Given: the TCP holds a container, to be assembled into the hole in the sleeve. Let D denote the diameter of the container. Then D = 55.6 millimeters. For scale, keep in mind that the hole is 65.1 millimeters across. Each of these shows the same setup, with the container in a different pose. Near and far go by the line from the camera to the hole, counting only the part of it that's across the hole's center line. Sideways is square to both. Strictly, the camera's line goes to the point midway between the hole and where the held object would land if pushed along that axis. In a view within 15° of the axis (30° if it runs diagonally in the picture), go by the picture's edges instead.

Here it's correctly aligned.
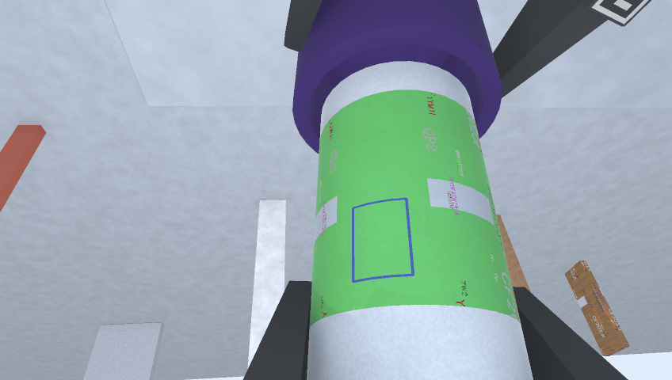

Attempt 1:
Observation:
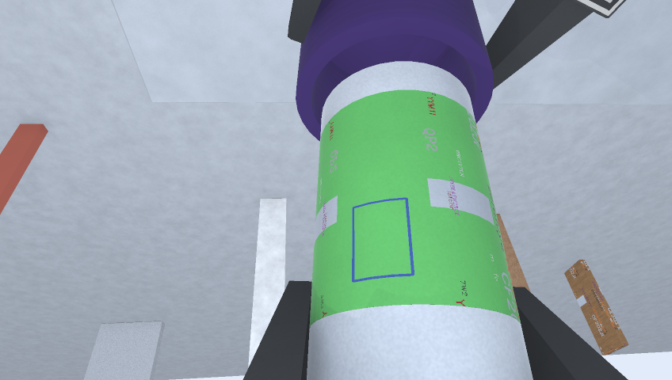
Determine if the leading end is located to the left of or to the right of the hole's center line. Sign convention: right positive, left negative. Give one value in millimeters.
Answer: 0.6

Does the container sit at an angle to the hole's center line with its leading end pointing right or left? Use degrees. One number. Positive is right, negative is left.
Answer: 0

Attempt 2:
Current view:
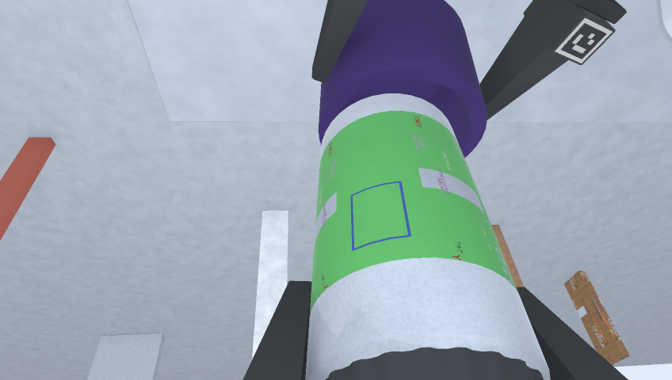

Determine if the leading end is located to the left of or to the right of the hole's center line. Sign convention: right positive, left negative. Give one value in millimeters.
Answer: -6.7

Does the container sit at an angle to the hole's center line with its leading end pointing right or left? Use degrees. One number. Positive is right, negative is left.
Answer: -3

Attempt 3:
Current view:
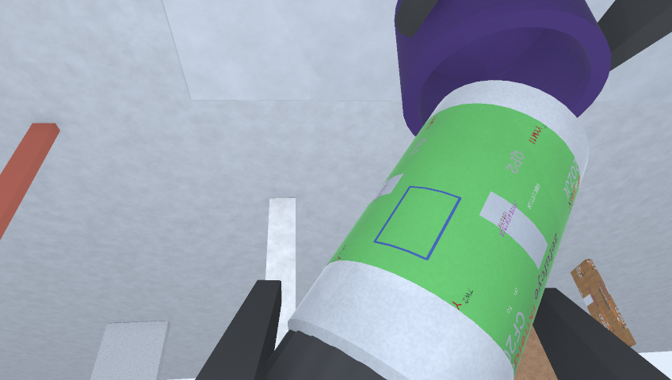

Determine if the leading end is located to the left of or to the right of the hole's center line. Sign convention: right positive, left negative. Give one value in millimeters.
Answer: -2.7

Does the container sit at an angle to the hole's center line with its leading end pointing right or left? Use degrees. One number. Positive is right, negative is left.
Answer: 26

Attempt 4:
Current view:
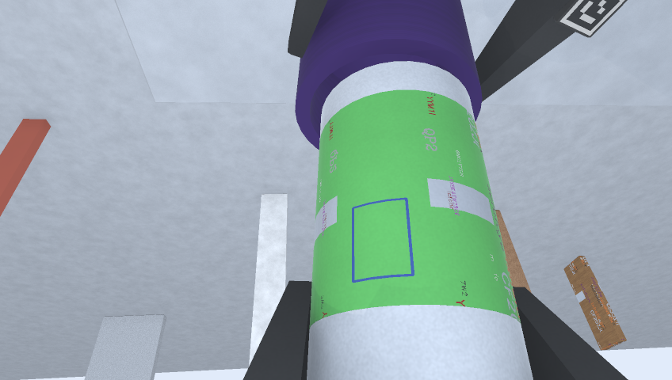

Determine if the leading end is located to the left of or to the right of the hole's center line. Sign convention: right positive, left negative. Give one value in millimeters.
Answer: 3.1

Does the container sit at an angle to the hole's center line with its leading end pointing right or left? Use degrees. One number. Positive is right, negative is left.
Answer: 0

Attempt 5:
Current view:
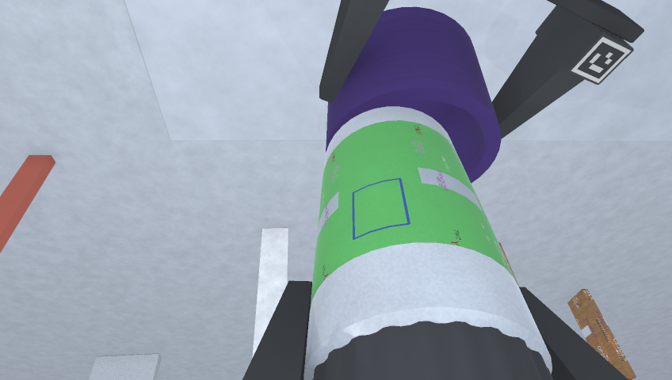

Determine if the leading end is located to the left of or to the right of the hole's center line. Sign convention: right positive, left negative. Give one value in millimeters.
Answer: -10.2

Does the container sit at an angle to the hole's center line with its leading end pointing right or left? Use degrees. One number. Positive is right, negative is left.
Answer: -3

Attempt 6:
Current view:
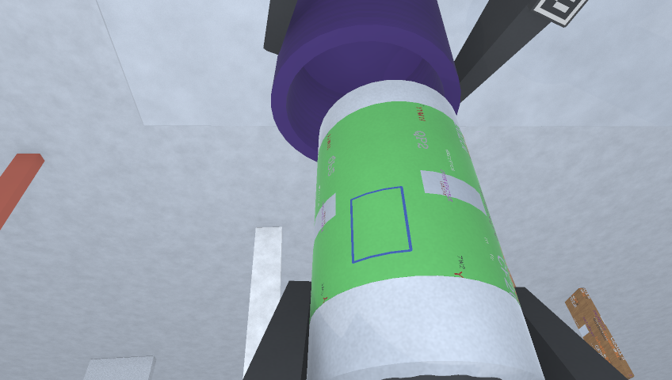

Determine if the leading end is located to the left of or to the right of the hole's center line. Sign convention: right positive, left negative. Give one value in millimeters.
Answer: 8.5

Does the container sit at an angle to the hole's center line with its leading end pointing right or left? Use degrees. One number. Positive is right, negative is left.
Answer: -1

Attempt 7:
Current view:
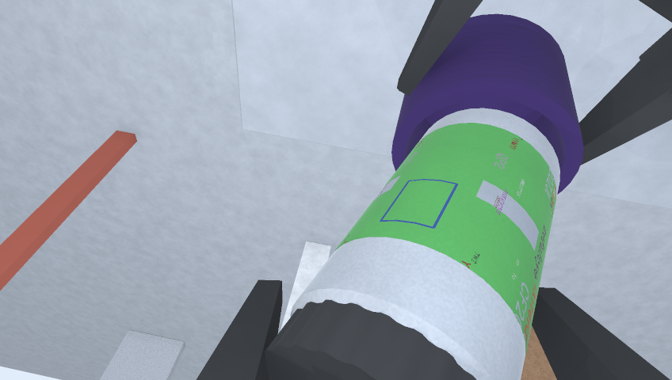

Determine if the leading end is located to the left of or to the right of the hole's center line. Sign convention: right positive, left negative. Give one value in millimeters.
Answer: 1.4

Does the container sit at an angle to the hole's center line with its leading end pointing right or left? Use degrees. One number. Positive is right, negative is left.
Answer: 12
